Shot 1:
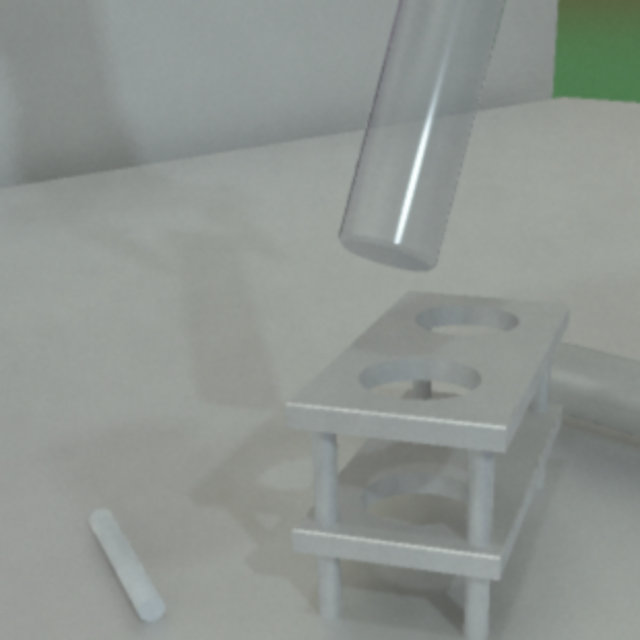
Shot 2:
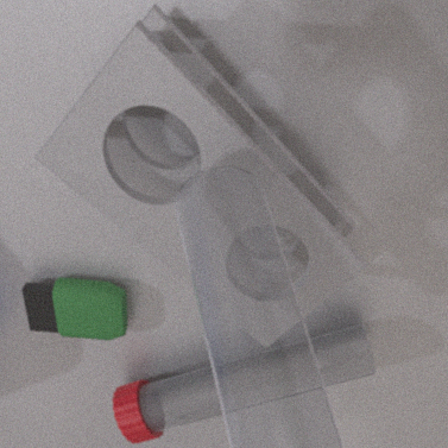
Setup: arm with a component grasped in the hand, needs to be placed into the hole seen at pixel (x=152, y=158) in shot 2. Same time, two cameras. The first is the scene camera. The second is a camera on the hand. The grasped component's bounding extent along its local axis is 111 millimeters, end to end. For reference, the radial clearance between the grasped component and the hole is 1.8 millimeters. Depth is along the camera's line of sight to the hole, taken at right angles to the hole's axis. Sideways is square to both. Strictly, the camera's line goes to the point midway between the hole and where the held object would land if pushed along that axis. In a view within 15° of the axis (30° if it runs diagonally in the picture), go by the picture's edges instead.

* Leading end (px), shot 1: (386, 256)
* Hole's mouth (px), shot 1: (420, 377)
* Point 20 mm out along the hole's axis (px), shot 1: (420, 280)
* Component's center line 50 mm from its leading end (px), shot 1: (446, 23)
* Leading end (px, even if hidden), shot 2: (219, 198)
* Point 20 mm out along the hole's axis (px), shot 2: (140, 186)
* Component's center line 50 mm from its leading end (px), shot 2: (269, 383)
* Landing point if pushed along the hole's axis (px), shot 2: (223, 168)
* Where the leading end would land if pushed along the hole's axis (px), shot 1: (387, 351)
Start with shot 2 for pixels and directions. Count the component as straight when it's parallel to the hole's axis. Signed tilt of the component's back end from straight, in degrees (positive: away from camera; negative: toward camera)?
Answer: +20°
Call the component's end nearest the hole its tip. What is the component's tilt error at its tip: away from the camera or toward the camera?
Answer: The tip is off by 20° toward the camera.
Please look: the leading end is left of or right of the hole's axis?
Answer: Right
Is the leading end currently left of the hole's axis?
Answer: No
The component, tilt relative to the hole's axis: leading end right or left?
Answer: Left
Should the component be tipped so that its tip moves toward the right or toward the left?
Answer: Its tip should move toward the right.
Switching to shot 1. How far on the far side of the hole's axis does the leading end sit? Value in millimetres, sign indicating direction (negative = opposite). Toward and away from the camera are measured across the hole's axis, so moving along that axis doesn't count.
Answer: 17.0
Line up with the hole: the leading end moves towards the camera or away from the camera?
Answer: Towards
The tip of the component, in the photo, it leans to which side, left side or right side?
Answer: left
